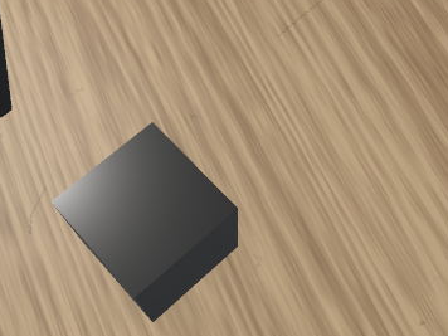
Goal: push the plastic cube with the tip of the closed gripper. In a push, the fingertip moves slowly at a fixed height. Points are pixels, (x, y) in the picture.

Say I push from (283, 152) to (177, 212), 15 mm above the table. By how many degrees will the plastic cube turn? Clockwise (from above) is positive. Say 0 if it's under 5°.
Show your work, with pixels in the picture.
In the picture, it goes mostly left.
The center of mass is at (152, 226).
The push's line passes through the center of mass.
Pushing left, through the center of mass, slides it with almost no turn.
Answer: 0
